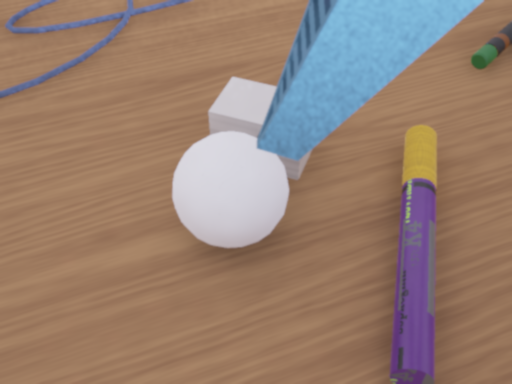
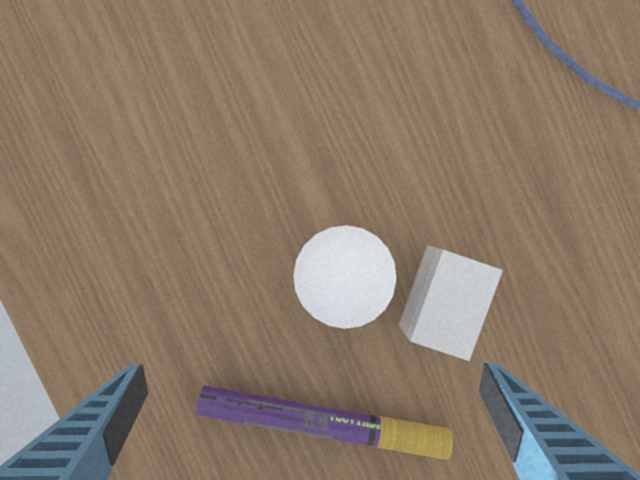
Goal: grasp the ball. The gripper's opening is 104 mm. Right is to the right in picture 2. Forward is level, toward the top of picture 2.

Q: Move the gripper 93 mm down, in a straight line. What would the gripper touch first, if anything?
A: The block
